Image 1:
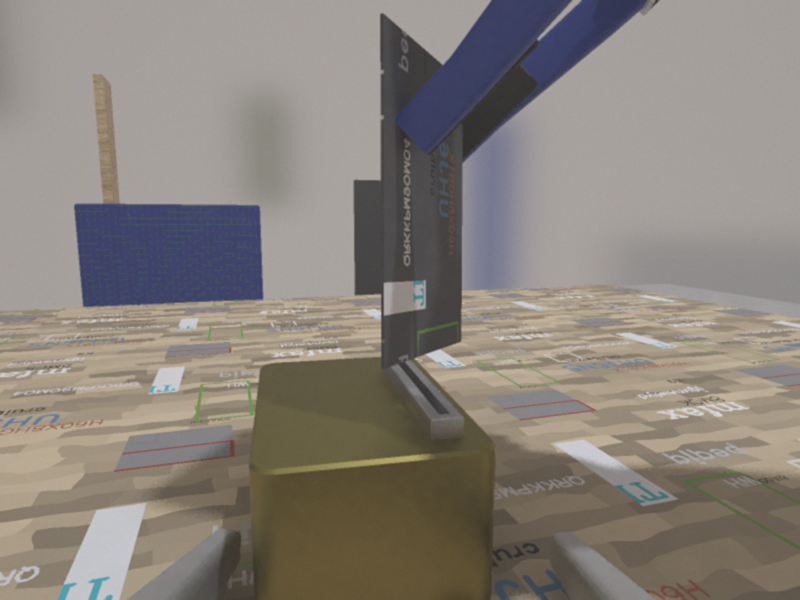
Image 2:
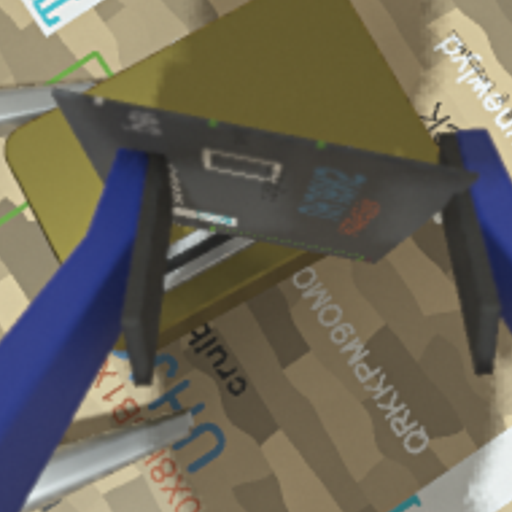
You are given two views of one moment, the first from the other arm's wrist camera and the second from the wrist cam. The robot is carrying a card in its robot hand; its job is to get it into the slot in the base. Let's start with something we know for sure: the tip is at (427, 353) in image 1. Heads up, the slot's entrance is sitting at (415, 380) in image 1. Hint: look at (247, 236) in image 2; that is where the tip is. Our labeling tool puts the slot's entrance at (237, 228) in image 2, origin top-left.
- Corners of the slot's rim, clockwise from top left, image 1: (391, 356), (399, 355), (450, 413), (439, 414)
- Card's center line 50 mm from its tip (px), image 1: (427, 181)
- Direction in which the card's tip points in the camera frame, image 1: [0.00, 1.00, 0.06]
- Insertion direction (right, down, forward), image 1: [0.00, 0.99, 0.15]
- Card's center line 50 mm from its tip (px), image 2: (256, 189)
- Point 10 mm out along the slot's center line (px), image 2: (233, 222)
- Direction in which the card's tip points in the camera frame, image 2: [-0.04, 0.18, 0.98]
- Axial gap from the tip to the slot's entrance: 7.5 mm
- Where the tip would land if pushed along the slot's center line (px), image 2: (249, 241)
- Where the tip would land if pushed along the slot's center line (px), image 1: (427, 378)

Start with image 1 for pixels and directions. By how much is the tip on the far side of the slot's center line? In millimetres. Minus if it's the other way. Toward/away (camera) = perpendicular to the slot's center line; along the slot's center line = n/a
2.0

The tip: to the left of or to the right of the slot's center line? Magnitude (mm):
Right, 3.3 mm

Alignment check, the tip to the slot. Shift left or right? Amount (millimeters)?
Left, 3.3 mm

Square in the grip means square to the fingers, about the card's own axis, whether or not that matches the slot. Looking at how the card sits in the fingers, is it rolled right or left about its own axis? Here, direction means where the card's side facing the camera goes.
Left

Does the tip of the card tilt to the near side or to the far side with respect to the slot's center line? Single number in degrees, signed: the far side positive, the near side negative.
-5

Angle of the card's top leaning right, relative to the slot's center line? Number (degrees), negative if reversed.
0

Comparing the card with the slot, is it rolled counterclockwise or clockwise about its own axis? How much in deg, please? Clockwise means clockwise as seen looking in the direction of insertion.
Clockwise, 40 degrees
